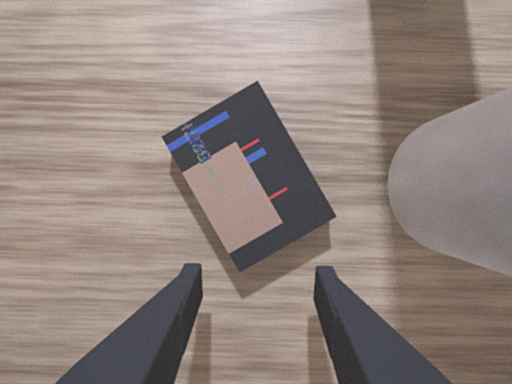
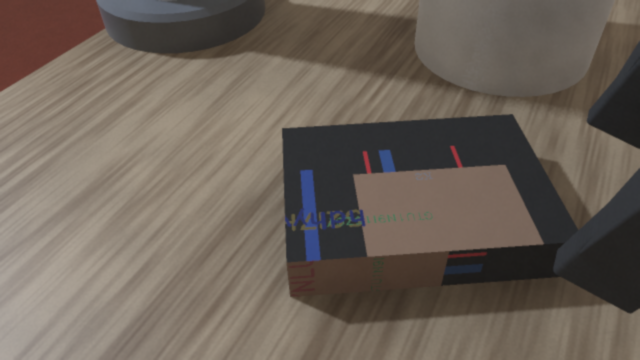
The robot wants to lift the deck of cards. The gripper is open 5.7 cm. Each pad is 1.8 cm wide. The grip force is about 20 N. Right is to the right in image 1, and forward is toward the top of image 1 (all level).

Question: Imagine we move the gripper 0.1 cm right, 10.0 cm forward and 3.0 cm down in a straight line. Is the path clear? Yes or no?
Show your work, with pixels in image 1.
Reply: Path of the gripper's tip: [258, 281] to [260, 104]
Height above the table: 2.8 cm to -0.3 cm
After 3.1 cm, a finger hits the deck of cards at [311, 231].
Answer: No
